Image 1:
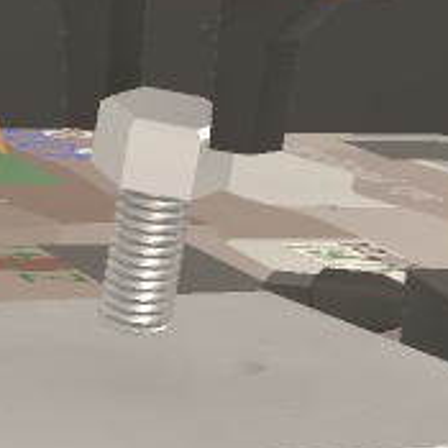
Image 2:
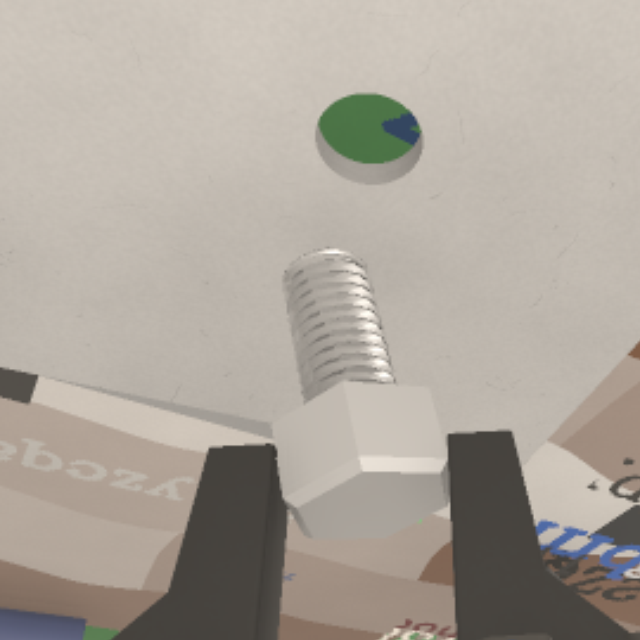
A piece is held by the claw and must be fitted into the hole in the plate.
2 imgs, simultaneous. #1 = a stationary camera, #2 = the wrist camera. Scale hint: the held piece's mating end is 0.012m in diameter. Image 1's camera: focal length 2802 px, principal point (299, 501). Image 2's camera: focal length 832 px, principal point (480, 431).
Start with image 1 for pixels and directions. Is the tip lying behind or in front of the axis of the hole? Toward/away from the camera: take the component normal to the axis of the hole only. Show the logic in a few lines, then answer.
Image 1: tip at (133, 320), hole at (223, 365)
Image 2: tip at (325, 276), hole at (369, 141)
Let g be the gap along the axis, d the offset away from image 1's camera, and s the offset to the right in image 1
s ≈ -14.8 mm
In image 1 it looks 6.1 mm out along the axis: 0.98 g + 0.22 d = 6.1
In image 2 it looks 17.8 mm out along the axis: 0.59 g - 0.6 d - 0.54 s = 17.8
Solving: g = 8.1 mm, d = -8.4 mm
So: in front
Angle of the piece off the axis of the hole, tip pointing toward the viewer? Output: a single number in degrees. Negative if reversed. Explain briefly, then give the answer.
If it were straight, the piece would be seen about 78° from end-on
It's seen about 68° from end-on
Its back end leans 78 - 68 = 10° toward the viewer, so its tip points away from the viewer
So: -10
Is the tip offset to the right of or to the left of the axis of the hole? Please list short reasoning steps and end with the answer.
Tip at (133, 320), hole at (223, 365)
Gap along the axis ≈ 8.1 mm
Pushed straight in, it lands at (130, 370)
Its miss has a component of 92.5 px to the left
Scale that way ≈ 6.24 px/mm
Offset = 92.5 / 6.24 = 14.8 mm
So: left
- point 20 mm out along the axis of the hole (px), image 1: (232, 243)
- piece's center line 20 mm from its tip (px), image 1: (154, 202)
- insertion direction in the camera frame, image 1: [-0.08, 0.96, 0.26]
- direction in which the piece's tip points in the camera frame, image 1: [-0.19, 0.89, 0.42]
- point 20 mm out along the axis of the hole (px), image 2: (367, 251)
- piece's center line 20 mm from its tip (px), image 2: (351, 397)
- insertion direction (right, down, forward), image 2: [-0.06, -0.82, 0.57]
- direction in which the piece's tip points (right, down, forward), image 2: [-0.25, -0.84, 0.48]
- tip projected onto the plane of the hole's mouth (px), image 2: (328, 235)
